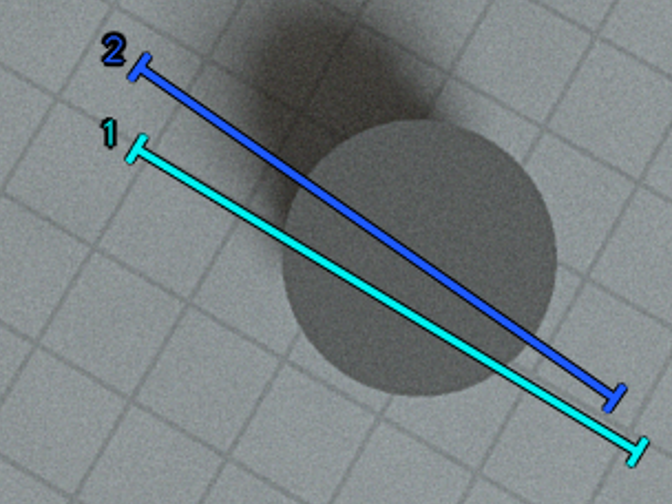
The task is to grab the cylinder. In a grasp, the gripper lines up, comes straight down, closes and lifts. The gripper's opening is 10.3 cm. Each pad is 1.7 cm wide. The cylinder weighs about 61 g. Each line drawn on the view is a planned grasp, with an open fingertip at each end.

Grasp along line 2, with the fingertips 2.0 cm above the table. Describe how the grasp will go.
It's held firmly, and lifts cleanly.
